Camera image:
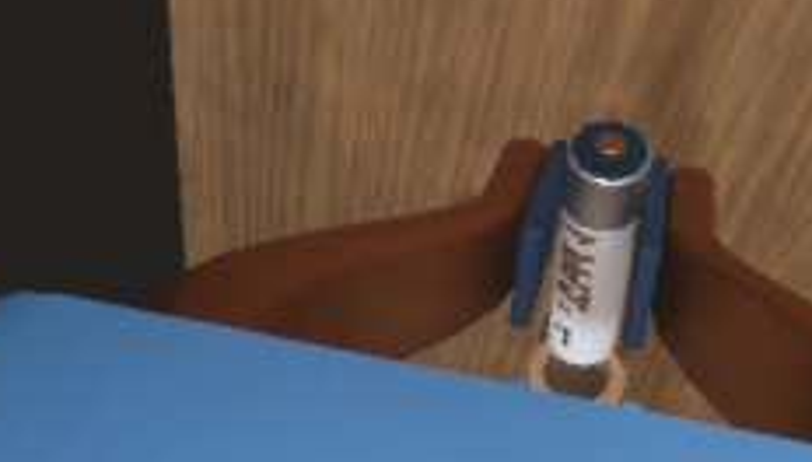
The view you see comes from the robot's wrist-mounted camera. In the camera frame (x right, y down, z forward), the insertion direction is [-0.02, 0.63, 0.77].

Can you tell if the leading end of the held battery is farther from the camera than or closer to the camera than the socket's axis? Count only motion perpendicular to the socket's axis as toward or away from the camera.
Closer
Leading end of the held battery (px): (581, 336)
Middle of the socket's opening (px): (576, 372)
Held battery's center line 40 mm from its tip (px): (606, 170)
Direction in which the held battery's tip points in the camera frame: [-0.02, 0.63, 0.77]
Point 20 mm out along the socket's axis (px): (586, 307)
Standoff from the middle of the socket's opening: 13.4 mm
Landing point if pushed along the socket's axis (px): (575, 378)
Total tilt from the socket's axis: 0°
